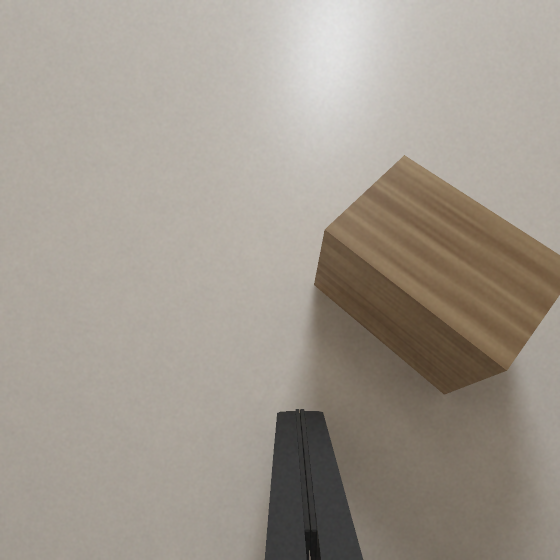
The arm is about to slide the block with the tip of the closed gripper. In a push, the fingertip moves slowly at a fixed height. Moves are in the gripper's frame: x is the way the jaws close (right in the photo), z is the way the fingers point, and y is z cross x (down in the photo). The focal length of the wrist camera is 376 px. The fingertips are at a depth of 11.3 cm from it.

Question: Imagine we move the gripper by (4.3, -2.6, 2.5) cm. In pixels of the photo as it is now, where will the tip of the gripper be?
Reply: (422, 308)

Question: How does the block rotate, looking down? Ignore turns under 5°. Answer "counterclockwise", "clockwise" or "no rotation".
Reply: counterclockwise
